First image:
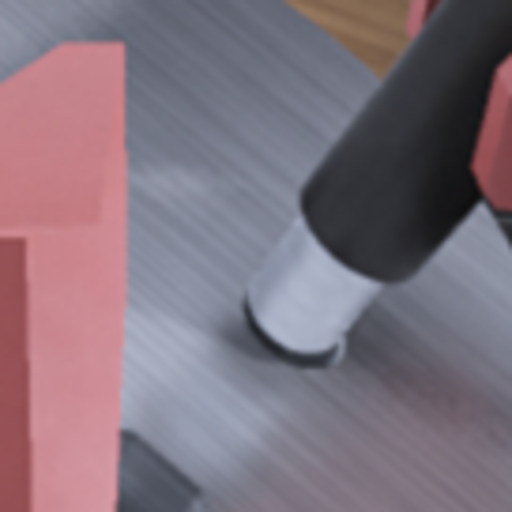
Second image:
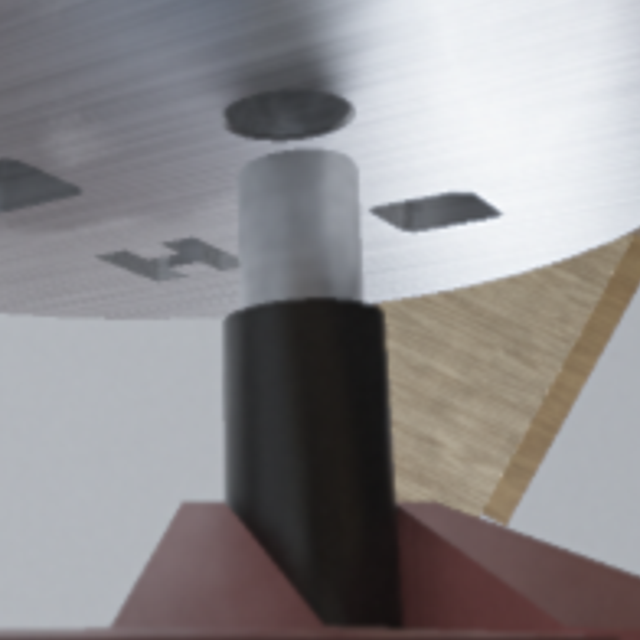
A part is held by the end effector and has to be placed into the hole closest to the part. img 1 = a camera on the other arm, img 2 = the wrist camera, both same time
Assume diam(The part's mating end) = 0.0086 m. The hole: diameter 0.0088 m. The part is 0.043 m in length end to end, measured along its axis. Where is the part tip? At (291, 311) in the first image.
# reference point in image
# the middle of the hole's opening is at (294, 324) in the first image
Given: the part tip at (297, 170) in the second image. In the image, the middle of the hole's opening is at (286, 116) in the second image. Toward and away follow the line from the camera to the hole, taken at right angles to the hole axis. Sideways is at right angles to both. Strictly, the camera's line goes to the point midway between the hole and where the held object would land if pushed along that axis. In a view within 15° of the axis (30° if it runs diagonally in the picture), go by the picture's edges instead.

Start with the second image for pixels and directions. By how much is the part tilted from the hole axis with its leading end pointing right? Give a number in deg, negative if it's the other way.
-2
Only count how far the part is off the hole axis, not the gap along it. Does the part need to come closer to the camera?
Yes.
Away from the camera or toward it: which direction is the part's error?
Away from the camera.
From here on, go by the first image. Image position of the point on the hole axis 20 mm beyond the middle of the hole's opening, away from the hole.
(413, 163)
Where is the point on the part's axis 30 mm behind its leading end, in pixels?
(494, 64)
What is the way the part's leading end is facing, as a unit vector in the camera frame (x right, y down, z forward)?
[-0.46, 0.69, 0.55]
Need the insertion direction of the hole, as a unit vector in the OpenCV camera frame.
[-0.43, 0.72, 0.54]
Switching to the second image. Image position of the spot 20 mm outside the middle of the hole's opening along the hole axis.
(286, 395)
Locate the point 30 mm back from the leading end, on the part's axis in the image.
(312, 586)
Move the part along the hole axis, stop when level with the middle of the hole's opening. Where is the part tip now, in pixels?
(297, 129)
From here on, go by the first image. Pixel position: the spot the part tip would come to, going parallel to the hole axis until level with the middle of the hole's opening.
(274, 334)
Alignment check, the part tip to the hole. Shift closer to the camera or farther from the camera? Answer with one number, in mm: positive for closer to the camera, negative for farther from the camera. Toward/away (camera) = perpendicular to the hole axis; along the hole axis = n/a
-2.6
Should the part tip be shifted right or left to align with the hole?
right
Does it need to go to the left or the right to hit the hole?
right
